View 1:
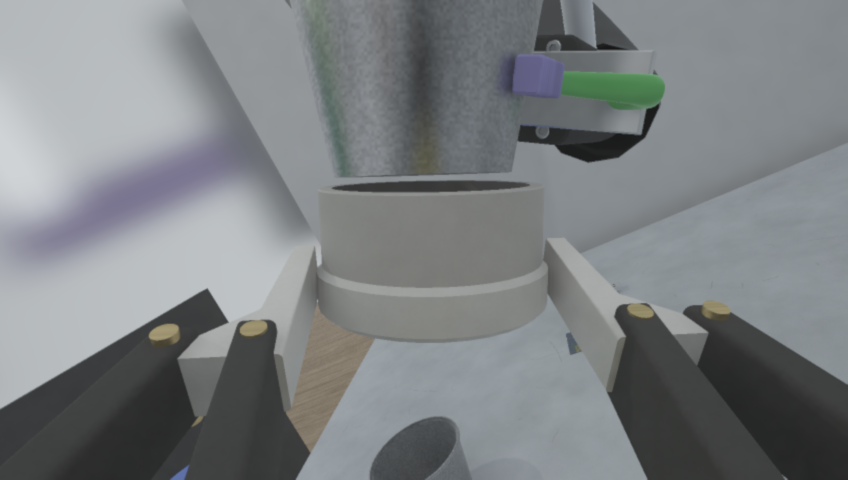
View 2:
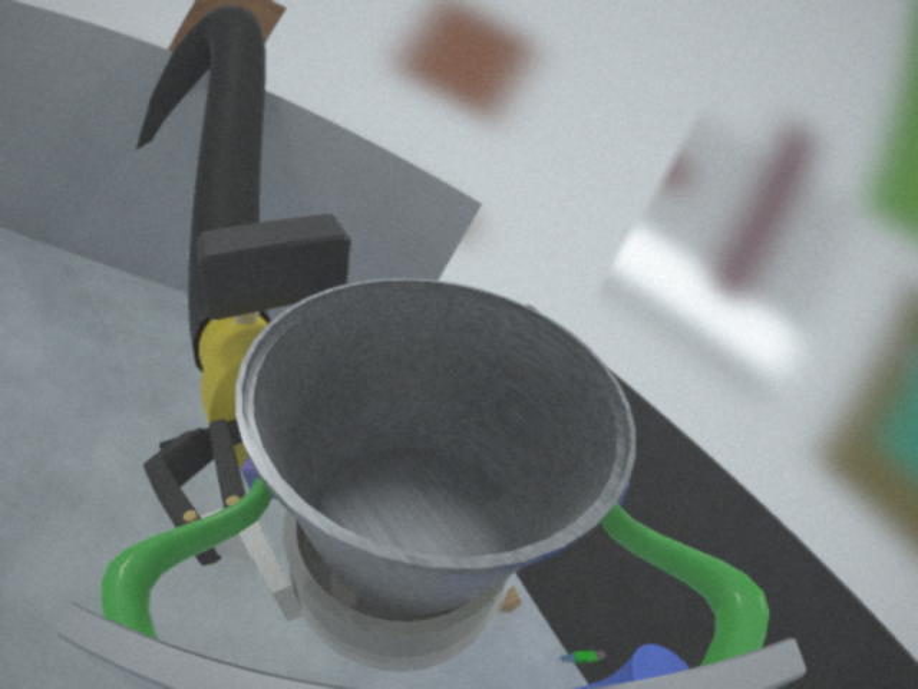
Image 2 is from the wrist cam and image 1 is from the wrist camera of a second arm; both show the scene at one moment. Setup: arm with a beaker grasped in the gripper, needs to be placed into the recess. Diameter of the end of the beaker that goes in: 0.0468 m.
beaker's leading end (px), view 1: (422, 174)
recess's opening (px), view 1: (430, 185)
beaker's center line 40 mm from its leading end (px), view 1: (417, 16)
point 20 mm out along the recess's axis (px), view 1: (429, 106)
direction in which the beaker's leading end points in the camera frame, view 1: [0.03, 0.99, 0.13]
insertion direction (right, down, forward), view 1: [0.02, 0.98, 0.17]
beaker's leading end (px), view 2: (413, 522)
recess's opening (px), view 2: (401, 523)
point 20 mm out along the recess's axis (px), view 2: (406, 474)
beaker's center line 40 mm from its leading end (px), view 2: (439, 403)
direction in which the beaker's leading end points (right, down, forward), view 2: [-0.18, 0.80, 0.57]
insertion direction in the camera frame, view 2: [-0.15, 0.82, 0.55]
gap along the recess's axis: 0.27 cm
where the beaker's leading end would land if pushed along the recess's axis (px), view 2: (413, 528)
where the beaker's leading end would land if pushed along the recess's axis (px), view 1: (423, 185)

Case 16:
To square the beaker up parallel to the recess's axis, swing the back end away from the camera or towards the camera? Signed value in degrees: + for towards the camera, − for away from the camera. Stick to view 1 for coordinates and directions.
+2

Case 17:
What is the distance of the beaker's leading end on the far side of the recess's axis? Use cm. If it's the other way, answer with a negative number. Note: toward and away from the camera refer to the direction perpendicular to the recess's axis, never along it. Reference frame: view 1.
+0.23

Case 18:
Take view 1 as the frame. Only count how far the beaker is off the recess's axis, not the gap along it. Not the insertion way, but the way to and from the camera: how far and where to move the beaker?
2.3 mm closer to the camera

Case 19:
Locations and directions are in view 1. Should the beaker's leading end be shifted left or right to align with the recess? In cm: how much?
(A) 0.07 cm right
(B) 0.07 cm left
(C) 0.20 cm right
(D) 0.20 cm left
C
